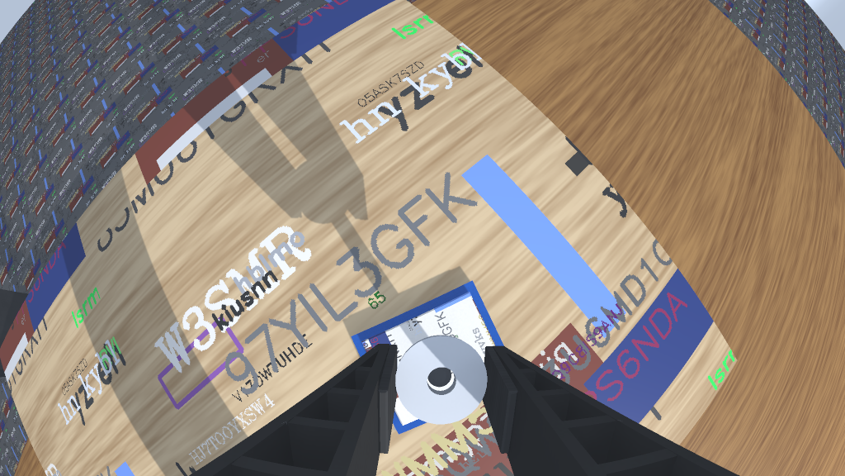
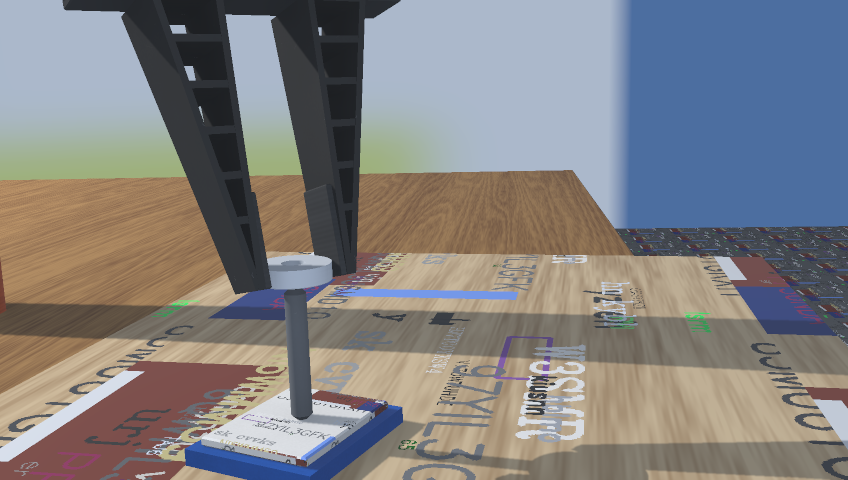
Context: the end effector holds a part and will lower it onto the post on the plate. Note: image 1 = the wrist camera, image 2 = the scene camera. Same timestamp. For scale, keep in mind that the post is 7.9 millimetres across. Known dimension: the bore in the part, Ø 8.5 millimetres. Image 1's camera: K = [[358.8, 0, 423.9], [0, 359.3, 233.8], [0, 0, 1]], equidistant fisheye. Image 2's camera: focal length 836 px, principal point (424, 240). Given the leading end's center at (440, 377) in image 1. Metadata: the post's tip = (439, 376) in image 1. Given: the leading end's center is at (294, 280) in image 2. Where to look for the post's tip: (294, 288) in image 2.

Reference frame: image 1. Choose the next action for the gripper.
It's lined up and straight, so guide it straight on.
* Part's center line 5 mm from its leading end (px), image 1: (441, 380)
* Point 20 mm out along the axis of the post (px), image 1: (443, 388)
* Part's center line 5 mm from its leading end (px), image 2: (293, 266)
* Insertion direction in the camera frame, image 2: [0.03, 0.98, 0.18]
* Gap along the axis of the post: 2.8 mm
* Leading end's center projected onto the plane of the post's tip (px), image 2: (294, 288)
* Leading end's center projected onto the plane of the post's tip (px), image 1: (439, 376)
